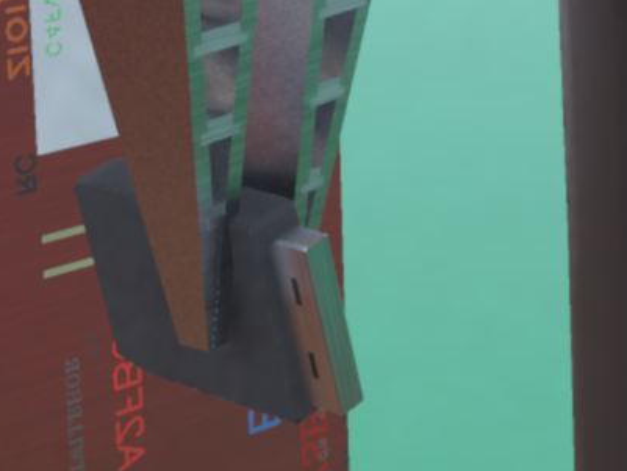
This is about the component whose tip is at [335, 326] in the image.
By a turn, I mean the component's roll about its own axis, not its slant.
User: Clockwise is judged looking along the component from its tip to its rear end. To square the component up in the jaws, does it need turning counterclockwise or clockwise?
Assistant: clockwise
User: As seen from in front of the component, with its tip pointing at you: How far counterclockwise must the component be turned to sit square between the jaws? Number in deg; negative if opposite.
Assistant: -15
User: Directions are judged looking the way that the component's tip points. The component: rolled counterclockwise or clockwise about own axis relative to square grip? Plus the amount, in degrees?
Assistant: clockwise, 15 deg
